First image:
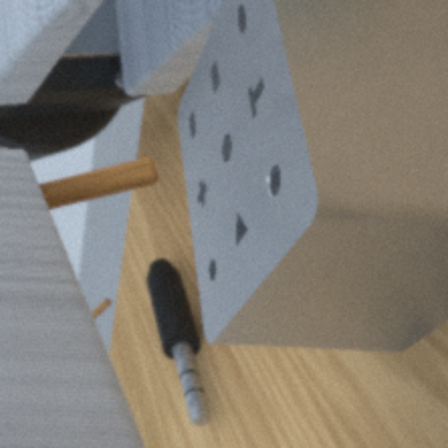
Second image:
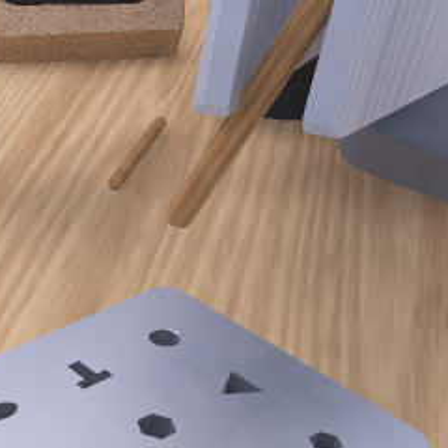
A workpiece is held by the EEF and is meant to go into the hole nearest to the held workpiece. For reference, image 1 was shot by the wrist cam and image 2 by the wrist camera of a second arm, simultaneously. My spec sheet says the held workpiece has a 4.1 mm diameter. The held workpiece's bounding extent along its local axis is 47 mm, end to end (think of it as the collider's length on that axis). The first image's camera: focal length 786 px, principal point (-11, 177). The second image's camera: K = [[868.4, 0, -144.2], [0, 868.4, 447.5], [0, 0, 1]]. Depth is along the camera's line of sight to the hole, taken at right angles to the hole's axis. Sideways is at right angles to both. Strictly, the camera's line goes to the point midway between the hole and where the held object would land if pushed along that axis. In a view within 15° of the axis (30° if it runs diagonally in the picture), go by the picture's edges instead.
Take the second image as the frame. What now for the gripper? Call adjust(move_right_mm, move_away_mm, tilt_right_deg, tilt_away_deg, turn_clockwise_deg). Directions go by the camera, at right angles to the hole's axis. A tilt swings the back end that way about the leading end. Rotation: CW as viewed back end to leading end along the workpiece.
adjust(1.6, -3.3, -20, 7, 0)
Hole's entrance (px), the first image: (273, 180)
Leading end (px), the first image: (156, 169)
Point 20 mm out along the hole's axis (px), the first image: (141, 173)
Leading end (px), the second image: (175, 221)
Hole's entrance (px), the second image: (164, 336)
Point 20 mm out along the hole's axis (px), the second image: (186, 225)
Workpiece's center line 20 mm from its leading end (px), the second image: (251, 106)
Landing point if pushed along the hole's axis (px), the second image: (156, 324)
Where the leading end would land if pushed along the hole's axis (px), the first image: (283, 176)
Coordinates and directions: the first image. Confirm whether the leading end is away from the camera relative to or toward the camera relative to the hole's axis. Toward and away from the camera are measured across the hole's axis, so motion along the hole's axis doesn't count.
Toward
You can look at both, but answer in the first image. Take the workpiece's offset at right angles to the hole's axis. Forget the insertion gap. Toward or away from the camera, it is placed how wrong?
Too much toward the camera
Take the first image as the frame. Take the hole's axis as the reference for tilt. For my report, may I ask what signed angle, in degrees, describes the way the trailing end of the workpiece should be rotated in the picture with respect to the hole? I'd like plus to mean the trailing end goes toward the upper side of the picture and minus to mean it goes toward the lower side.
+17°
